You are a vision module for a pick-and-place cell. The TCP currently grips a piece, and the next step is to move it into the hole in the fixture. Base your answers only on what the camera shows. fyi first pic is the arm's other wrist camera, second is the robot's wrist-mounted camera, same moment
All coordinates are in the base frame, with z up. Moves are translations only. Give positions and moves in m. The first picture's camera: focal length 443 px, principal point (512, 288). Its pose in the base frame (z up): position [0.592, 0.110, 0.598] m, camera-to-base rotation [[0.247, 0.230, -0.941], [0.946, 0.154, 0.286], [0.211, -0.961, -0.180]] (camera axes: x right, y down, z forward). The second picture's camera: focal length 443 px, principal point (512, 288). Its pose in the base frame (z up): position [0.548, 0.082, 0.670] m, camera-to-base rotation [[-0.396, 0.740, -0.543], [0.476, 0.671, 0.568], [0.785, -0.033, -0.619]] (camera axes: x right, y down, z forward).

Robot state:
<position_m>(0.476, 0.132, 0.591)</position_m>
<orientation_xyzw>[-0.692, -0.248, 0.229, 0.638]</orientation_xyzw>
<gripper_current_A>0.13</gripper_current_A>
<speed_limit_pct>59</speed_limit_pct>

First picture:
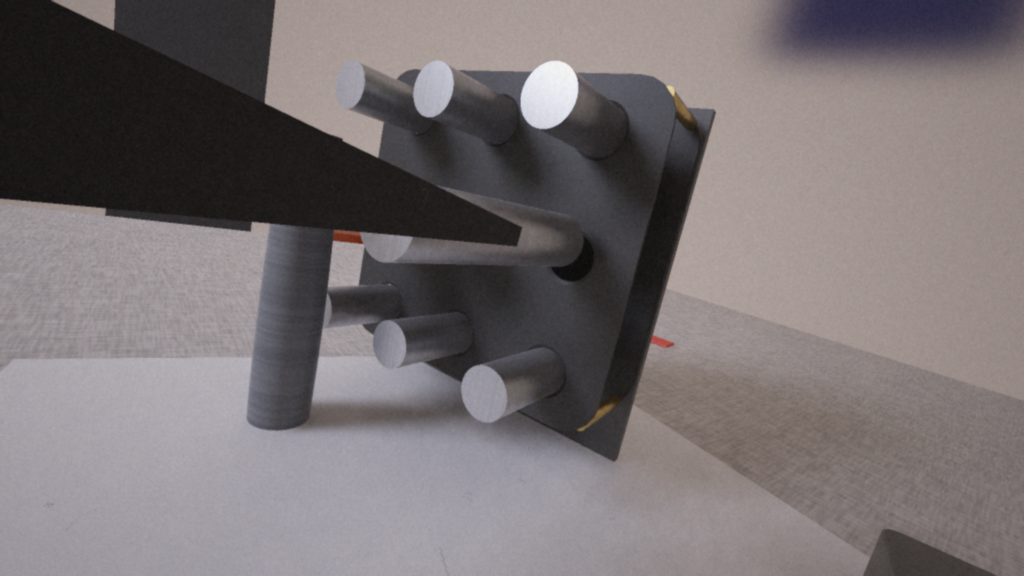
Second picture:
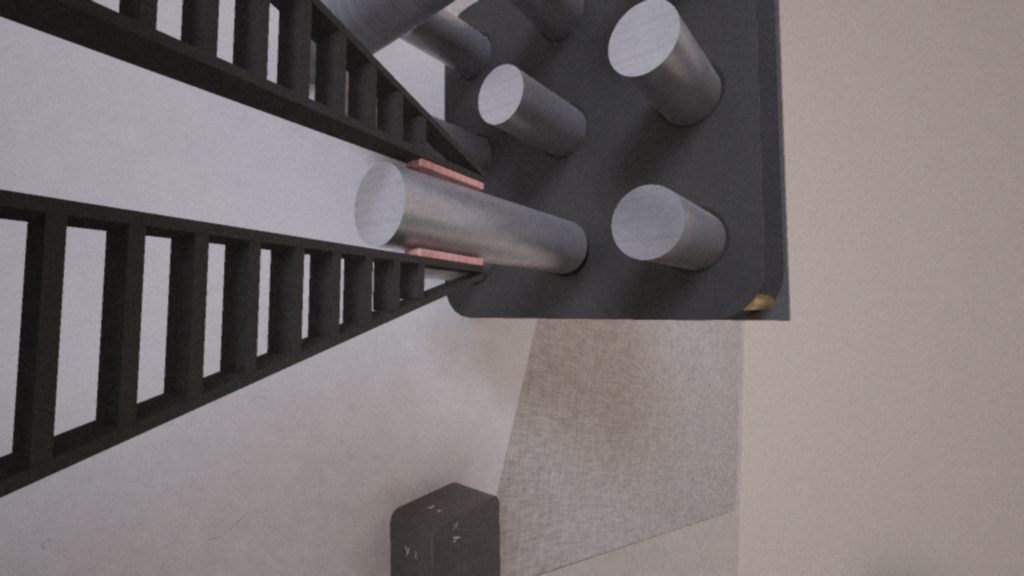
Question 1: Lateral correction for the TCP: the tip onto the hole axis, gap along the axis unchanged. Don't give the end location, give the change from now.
(0.000, 0.000, -0.006)
